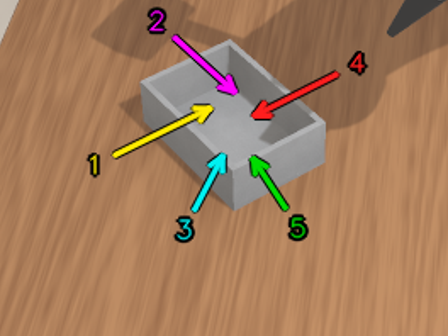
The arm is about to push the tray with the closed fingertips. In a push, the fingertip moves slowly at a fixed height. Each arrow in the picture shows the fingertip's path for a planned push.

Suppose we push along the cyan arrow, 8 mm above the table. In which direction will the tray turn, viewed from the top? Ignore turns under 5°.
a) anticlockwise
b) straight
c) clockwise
a
